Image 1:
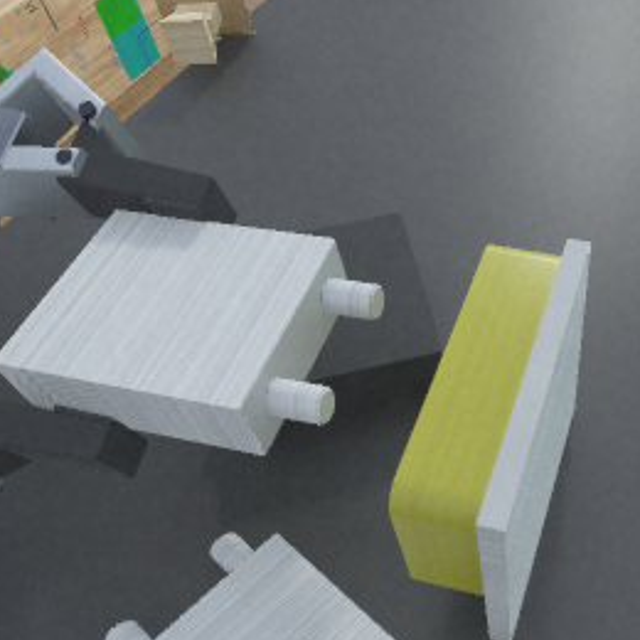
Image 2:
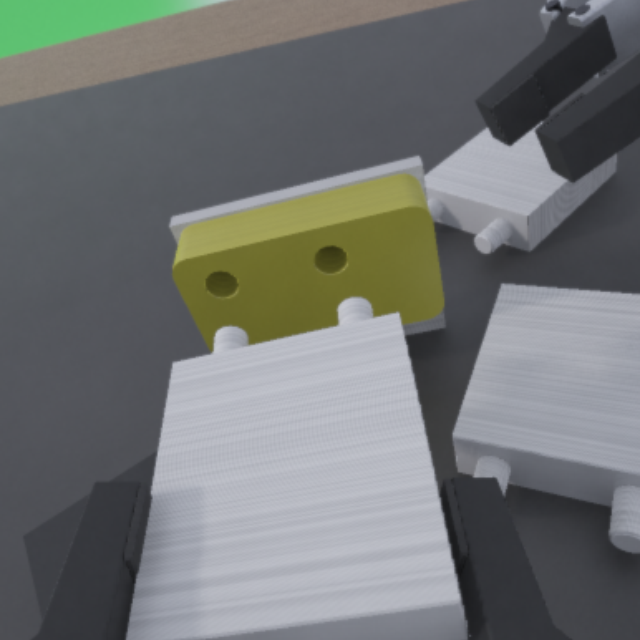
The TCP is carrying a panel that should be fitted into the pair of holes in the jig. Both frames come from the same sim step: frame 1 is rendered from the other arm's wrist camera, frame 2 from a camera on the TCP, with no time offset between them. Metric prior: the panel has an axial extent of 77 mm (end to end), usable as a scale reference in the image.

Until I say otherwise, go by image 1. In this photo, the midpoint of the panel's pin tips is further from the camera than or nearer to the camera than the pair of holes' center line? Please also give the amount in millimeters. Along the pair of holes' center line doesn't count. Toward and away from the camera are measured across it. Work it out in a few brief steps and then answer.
Image 1: tip at (354, 352), pair of holes at (459, 358)
Image 2: tip at (291, 322), pair of holes at (275, 273)
Let g be the gap along the axis, d the offset away from image 1's camera, and s the offset downward in image 1
s ≈ 3.3 mm
In image 1 it looks 24.8 mm out along the axis: 0.97 g - 0.24 d = 24.8
In image 2 it looks 12.6 mm out along the axis: 0.6 g + 0.75 d + 0.28 s = 12.6
Solving: g = 24.6 mm, d = -4.1 mm
Answer: 4.1 mm nearer
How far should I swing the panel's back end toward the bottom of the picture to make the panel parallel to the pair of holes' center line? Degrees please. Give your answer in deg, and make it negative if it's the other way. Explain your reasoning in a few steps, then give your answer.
Tip at (354, 352)
50 mm back along its center line: (169, 321)
If it were straight, that would be at (165, 315)
The difference has a component of 5.0 px toward the bottom of the picture
At about 4.08 px/mm, that's 5.0 / 4.08 = 1.2 mm
Its back end leans asin(1.2 / 50) = 1° that way, so its tip points toward the top of the picture
Answer: -1
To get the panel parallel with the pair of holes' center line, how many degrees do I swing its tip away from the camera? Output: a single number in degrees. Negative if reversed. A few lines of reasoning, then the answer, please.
Tip at (354, 352)
50 mm back along its center line: (169, 321)
If it were straight, that would be at (165, 315)
The difference has a component of 4.0 px further from the camera
At about 2.59 px/mm, that's 4.0 / 2.59 = 1.5 mm
Its back end leans asin(1.5 / 50) = 2° that way, so its tip points nearer to the camera
Answer: 2
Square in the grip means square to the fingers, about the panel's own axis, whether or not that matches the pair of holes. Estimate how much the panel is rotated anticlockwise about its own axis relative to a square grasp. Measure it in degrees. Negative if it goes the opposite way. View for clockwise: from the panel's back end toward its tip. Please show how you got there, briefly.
Across its tip, its midline runs from (320, 420) to (383, 291)
Square in the fingers, that would run from (328, 433) to (378, 275)
So it's rolled about 16° anticlockwise
Answer: 16
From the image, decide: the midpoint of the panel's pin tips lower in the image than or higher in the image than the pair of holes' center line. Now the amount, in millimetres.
3.3 mm lower
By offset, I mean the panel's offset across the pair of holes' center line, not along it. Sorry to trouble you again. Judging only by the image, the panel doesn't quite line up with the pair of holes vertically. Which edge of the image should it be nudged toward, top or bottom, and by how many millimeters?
Top, 3.3 mm
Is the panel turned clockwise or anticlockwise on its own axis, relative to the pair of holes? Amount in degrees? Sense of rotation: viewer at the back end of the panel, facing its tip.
1° anticlockwise
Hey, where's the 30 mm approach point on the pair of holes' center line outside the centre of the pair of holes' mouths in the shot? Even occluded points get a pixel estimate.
(341, 335)
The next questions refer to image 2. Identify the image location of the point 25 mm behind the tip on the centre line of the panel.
(293, 398)
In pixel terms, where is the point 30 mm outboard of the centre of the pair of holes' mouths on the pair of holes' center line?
(274, 344)
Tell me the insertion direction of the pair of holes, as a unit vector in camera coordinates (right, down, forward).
[-0.02, -0.66, 0.75]
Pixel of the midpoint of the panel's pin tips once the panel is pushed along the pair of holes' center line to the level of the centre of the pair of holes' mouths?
(291, 266)
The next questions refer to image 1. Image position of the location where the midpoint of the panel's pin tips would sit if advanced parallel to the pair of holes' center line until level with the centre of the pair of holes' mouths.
(453, 371)
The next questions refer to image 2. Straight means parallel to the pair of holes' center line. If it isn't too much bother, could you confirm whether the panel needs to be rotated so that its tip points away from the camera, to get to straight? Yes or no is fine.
Yes
